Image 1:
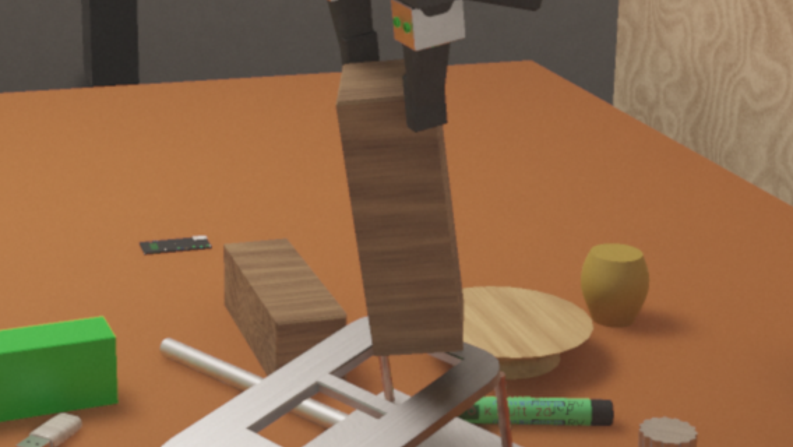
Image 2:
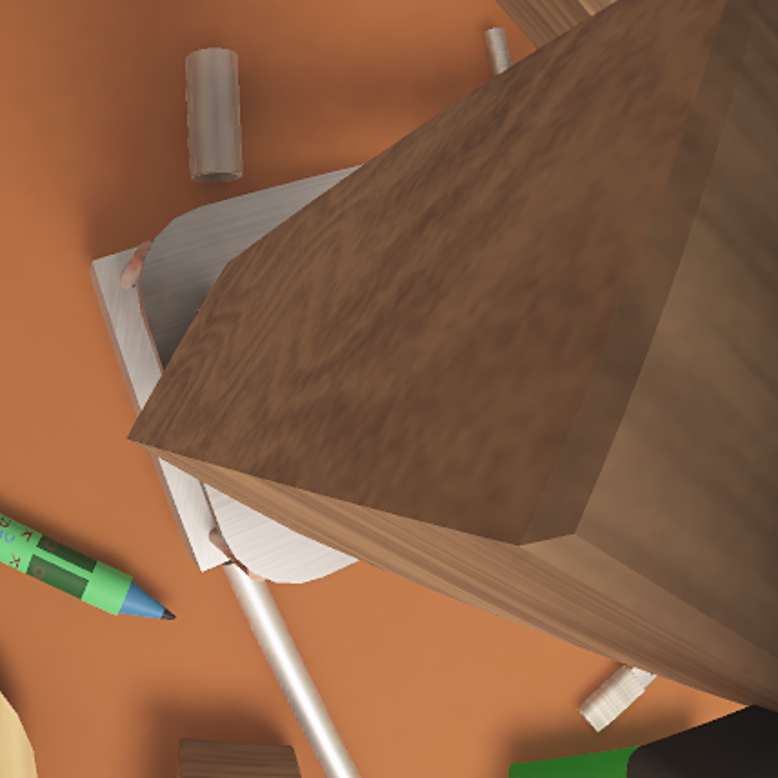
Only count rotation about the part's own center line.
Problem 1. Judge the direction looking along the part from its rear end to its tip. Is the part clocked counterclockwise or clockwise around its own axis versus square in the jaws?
clockwise
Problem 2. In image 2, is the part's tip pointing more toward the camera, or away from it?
away
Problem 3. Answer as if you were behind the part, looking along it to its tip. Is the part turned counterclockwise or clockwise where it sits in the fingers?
clockwise
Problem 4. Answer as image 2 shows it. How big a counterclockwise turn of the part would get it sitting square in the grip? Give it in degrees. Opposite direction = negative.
30
